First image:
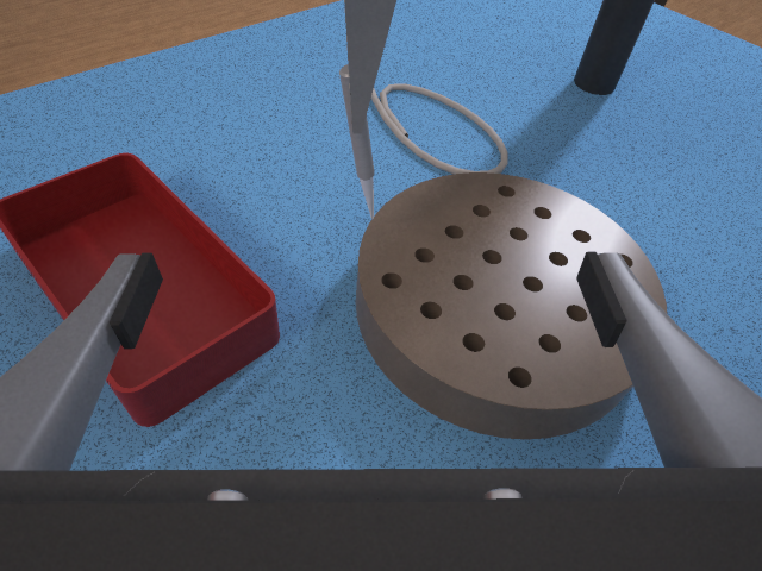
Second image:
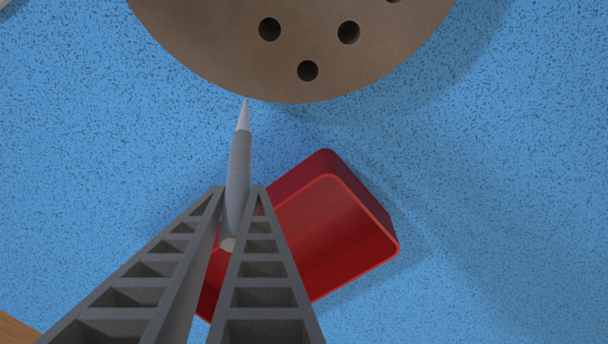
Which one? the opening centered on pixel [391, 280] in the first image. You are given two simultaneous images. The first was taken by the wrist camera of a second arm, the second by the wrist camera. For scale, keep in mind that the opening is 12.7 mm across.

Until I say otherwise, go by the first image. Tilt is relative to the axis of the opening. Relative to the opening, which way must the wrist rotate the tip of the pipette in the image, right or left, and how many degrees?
Left, 9.3 degrees
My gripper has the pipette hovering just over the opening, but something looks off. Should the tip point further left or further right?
Further left.
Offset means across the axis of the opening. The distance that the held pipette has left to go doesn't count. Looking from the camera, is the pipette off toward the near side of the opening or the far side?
Far side
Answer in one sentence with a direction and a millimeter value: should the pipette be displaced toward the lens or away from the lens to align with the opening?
It should be displaced 32.2 mm toward the lens.
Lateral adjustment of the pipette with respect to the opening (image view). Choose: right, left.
Right
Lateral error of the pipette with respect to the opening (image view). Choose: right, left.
Left
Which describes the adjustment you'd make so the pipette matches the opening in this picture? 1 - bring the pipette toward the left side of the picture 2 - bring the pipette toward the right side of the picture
2
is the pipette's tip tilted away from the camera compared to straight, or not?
yes
